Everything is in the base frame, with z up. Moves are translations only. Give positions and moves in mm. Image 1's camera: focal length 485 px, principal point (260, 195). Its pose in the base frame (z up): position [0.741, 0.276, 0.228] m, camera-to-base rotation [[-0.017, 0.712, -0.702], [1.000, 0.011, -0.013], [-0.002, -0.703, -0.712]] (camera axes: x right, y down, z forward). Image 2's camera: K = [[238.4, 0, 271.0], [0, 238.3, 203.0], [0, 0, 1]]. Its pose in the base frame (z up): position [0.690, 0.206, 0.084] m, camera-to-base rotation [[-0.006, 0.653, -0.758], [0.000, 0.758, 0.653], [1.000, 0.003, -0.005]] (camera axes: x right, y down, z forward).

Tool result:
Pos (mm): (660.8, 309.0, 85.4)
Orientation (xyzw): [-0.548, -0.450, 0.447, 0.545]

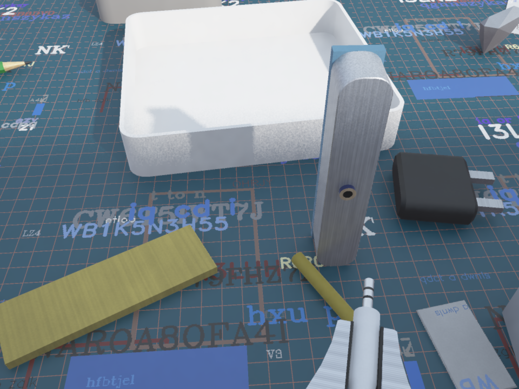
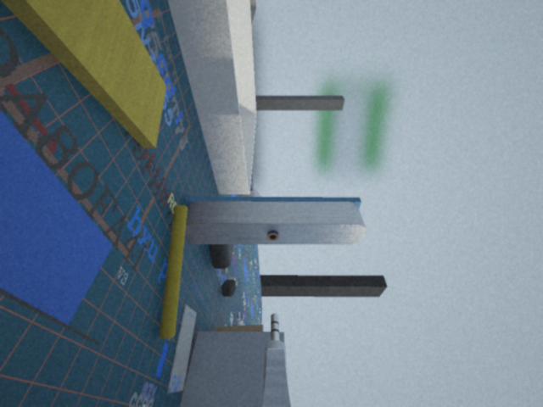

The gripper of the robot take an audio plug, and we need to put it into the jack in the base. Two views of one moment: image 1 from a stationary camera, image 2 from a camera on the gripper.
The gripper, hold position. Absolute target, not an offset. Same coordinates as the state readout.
(660.8, 309.0, 85.4)

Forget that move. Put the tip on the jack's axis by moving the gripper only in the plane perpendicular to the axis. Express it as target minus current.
(0.0, -0.6, -0.8)
